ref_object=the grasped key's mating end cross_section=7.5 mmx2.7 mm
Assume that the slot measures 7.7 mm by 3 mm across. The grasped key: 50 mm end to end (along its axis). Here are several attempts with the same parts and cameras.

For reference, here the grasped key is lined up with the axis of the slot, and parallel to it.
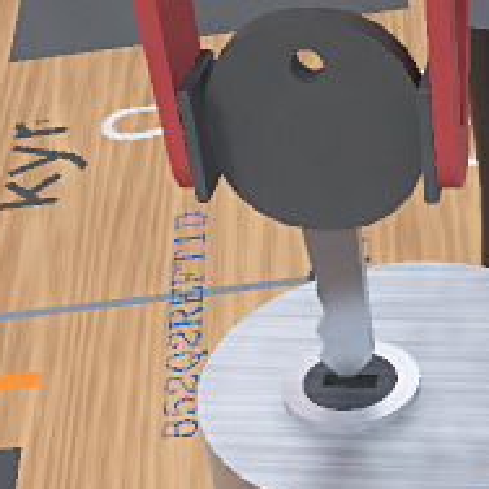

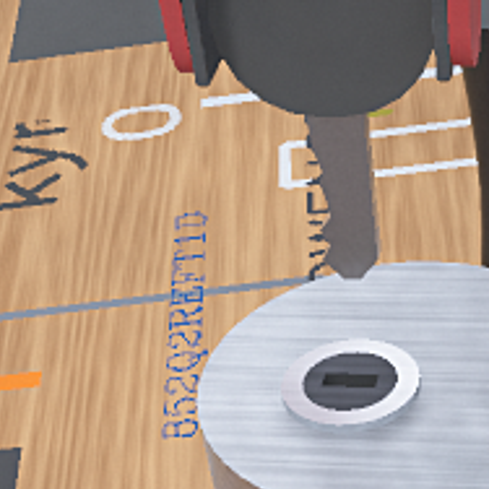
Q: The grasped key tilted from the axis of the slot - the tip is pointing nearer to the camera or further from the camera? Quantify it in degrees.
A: 0 degrees
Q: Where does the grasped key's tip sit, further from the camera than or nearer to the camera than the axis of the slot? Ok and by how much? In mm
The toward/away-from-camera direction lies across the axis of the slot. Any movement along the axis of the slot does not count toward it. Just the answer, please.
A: Further, 2.1 mm
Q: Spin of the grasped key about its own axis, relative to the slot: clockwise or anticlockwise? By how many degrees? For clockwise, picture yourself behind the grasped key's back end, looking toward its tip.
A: Anticlockwise, 1 degree
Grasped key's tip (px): (354, 273)
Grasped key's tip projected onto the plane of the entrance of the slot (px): (365, 369)

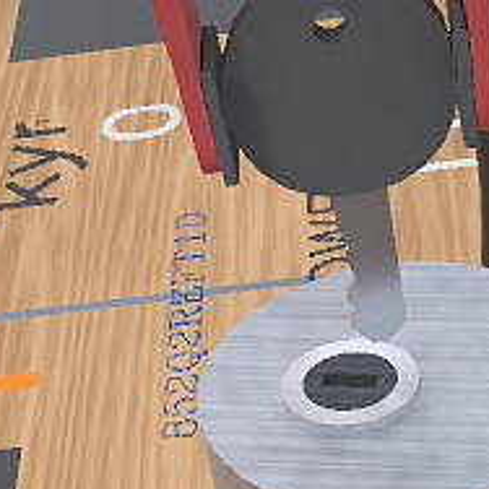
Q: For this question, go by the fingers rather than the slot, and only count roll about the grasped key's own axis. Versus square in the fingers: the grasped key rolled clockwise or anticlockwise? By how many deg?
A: 0 degrees
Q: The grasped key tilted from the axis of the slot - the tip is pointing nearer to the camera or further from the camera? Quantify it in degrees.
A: Further, 2 degrees
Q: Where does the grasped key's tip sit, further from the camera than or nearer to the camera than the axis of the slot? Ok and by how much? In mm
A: Nearer, 1.4 mm
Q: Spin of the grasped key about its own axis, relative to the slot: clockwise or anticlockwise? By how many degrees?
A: Anticlockwise, 13 degrees
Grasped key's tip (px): (381, 335)
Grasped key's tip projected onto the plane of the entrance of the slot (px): (386, 382)

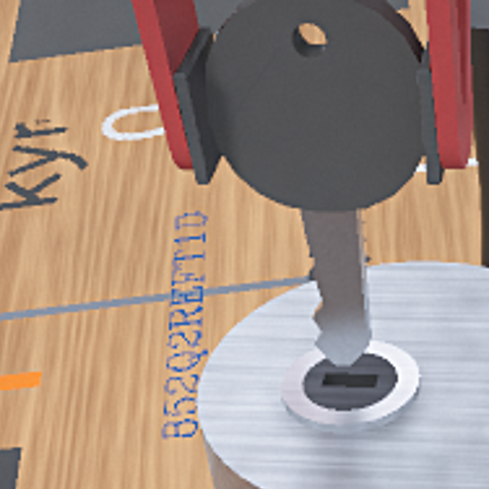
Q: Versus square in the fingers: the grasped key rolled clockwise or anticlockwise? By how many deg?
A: 0 degrees
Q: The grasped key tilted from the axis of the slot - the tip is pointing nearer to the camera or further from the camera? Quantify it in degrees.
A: Nearer, 2 degrees
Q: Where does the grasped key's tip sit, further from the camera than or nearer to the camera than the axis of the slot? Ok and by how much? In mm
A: Nearer, 1.9 mm
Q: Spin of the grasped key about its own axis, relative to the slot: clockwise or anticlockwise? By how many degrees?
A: Clockwise, 1 degree
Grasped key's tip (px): (344, 359)
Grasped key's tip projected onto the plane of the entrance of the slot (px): (348, 389)

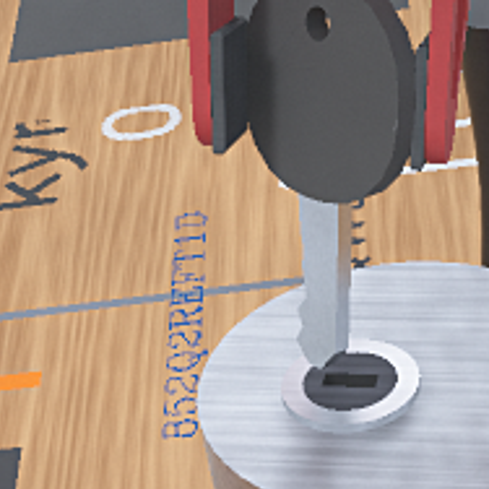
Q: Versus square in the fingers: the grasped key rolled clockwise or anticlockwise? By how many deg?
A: Clockwise, 31 degrees
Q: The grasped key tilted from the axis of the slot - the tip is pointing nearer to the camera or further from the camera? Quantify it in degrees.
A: Nearer, 13 degrees
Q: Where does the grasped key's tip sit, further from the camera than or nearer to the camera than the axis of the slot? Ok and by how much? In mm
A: Further, 0.8 mm
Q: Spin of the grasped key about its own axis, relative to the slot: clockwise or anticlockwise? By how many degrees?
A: Clockwise, 31 degrees
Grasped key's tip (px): (321, 363)
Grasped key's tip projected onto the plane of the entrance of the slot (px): (324, 380)

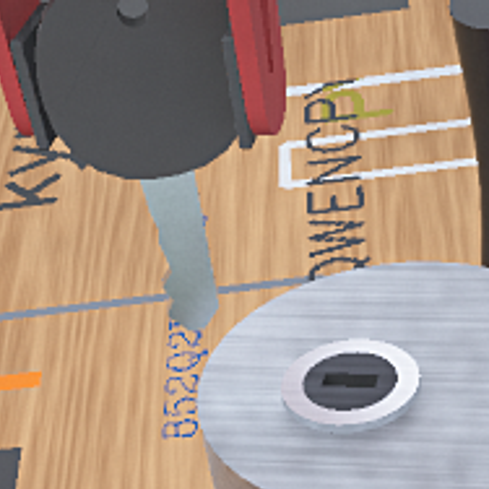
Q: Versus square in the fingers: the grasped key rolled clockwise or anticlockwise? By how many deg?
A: Anticlockwise, 19 degrees
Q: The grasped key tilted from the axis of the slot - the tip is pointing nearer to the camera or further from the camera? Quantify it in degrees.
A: Nearer, 5 degrees
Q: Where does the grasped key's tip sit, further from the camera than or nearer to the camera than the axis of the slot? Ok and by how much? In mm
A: Further, 12.4 mm
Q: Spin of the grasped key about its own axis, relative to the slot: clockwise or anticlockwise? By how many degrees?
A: Anticlockwise, 19 degrees
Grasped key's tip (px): (196, 325)
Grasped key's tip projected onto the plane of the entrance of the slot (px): (202, 353)

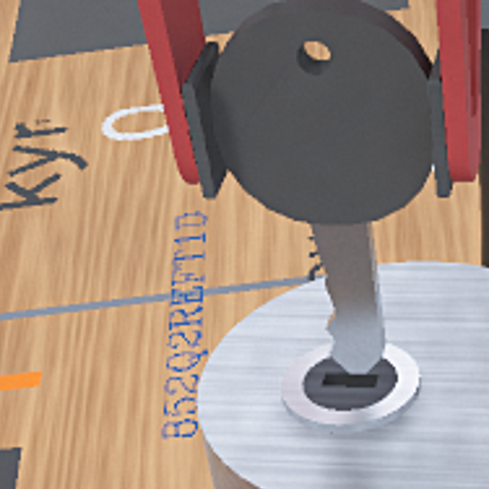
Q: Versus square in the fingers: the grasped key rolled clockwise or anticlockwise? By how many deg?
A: 0 degrees
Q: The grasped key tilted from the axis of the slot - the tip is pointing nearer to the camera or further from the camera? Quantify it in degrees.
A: 0 degrees
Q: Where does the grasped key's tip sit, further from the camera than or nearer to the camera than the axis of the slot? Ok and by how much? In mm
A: Nearer, 3.0 mm
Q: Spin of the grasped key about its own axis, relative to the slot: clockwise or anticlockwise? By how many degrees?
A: 0 degrees
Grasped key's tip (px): (359, 367)
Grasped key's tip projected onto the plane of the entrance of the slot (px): (362, 392)

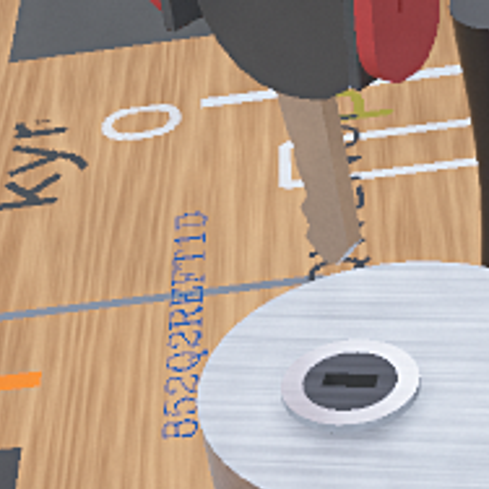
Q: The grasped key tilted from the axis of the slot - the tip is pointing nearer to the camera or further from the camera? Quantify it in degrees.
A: Nearer, 1 degree
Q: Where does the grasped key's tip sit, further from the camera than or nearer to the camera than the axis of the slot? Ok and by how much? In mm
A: Further, 1.4 mm
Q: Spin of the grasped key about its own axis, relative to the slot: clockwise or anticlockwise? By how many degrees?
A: Clockwise, 29 degrees
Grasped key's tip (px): (337, 257)
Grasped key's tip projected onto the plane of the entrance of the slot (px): (351, 374)
